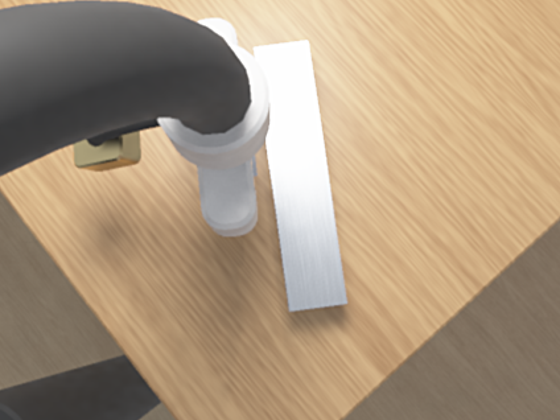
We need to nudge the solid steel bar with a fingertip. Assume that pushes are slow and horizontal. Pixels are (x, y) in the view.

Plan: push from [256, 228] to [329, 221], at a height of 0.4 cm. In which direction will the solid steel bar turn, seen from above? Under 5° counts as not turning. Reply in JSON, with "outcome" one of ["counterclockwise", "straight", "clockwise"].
{"outcome": "counterclockwise"}

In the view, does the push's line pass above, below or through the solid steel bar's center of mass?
Below it

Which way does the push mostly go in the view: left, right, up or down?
right
